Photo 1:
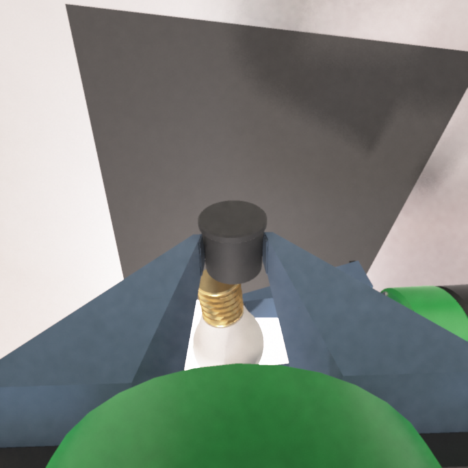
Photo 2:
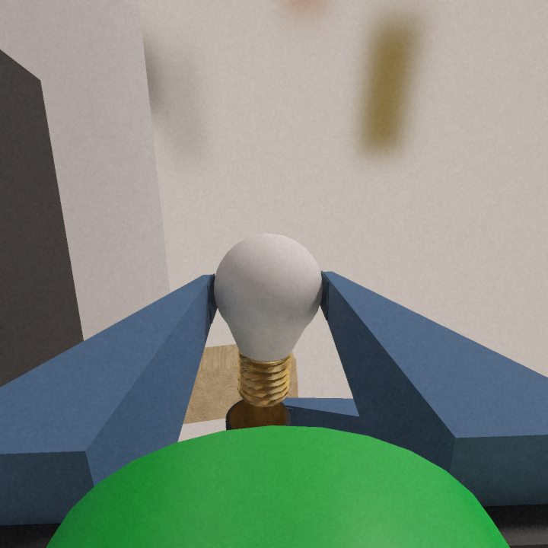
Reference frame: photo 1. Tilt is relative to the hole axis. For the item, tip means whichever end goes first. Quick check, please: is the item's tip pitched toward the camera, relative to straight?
No
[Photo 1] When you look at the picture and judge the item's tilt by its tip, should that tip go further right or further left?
The tip should go further right.
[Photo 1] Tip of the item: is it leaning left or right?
Left.
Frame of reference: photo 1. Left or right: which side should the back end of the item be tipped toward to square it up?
Left
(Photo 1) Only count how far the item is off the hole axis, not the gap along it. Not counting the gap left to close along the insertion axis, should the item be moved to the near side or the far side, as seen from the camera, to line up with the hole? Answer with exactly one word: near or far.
far
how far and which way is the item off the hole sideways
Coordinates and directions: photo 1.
9.6 mm left
